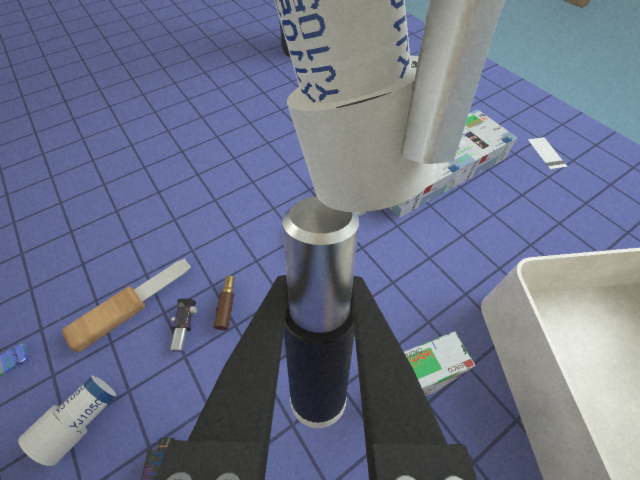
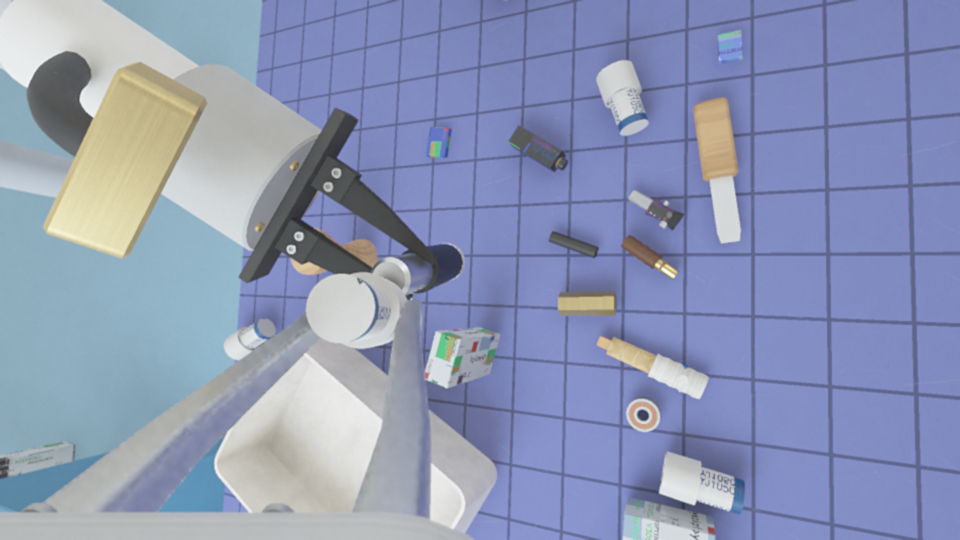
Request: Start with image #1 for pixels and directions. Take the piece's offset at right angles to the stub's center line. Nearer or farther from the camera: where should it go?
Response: nearer
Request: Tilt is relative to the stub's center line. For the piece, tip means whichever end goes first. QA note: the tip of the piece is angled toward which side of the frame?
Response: Right
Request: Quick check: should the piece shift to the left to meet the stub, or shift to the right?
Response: It should shift to the left.
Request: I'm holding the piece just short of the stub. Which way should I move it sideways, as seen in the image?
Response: Left.
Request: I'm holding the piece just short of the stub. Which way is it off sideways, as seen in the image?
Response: Right.
